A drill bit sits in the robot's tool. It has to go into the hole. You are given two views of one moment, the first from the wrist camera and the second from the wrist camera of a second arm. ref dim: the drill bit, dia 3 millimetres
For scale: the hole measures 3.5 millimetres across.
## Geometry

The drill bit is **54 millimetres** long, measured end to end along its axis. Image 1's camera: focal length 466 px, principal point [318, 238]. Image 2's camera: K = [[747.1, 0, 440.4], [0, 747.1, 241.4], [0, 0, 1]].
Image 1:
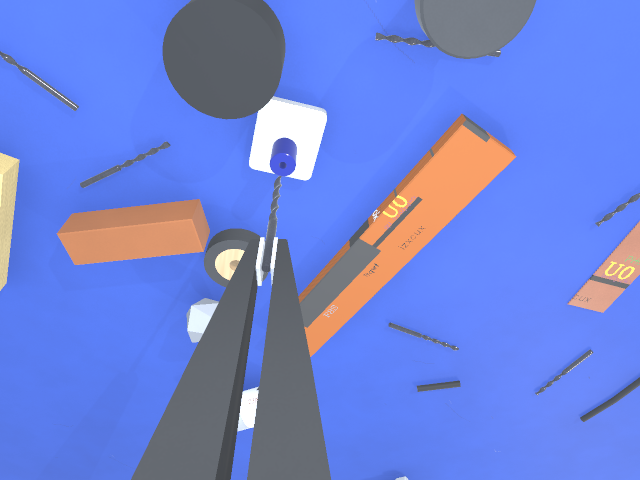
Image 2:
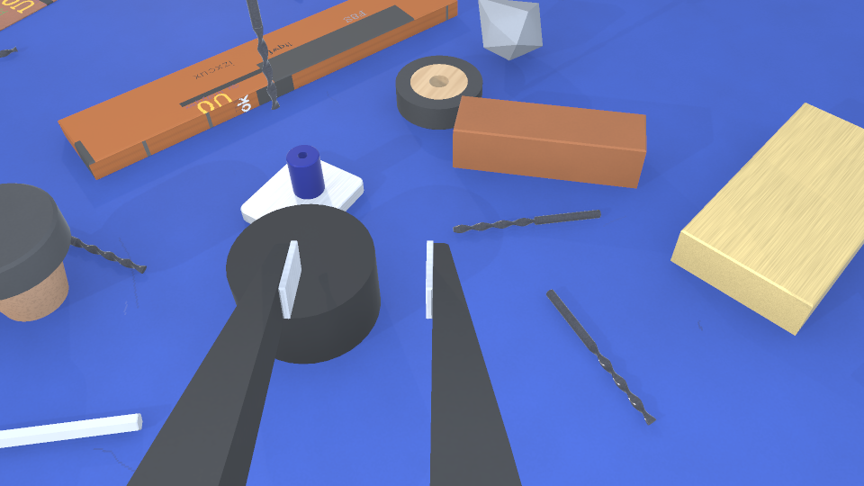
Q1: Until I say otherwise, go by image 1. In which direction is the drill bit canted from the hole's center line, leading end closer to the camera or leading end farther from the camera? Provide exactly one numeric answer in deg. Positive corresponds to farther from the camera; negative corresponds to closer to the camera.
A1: 0.0
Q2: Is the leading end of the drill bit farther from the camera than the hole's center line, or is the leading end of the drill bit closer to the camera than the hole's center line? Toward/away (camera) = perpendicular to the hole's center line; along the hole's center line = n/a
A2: Closer
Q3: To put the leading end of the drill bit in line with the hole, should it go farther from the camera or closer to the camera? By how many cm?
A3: Farther, 0.92 cm
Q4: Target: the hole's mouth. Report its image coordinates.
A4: [282, 165]
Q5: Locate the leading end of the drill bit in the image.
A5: [278, 178]
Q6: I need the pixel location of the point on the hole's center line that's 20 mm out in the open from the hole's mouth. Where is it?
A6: [279, 188]
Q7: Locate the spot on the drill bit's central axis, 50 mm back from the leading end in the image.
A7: [267, 260]
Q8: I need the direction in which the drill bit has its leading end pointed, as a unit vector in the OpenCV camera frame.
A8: [0.00, -0.60, 0.80]
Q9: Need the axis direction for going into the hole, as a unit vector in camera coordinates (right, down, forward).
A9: [0.00, -0.60, 0.80]
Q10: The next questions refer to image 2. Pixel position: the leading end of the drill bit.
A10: [275, 107]
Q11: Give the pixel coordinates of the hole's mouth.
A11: [302, 155]
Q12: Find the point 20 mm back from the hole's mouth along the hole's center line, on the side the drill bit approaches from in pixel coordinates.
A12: [293, 111]
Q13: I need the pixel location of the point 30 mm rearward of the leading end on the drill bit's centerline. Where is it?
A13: [257, 25]
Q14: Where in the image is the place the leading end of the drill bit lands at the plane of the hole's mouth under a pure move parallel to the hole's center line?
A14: [289, 172]
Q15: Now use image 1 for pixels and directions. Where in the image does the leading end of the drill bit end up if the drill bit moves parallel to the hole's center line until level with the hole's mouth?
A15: [283, 146]
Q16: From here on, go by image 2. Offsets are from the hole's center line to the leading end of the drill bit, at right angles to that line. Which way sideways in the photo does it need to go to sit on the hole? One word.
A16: right
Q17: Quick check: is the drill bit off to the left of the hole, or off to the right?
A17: It's off to the left.
